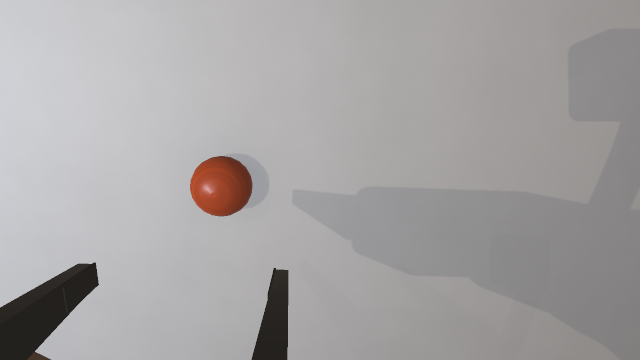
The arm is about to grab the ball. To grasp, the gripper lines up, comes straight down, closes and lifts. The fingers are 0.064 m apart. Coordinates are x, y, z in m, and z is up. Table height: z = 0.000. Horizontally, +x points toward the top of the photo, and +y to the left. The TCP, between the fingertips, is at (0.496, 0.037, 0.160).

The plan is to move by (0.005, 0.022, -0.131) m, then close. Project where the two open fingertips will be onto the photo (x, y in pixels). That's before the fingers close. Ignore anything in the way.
(172, 172) and (264, 175)

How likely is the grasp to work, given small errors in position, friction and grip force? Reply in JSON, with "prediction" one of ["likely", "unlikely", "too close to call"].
{"prediction": "too close to call"}

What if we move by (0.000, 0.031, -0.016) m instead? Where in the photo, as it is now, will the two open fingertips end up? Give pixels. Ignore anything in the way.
(41, 254) and (200, 259)

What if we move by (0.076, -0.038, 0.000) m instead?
(180, 53) and (386, 60)

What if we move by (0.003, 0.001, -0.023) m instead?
(125, 240) and (277, 244)

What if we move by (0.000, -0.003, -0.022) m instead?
(134, 247) and (287, 252)
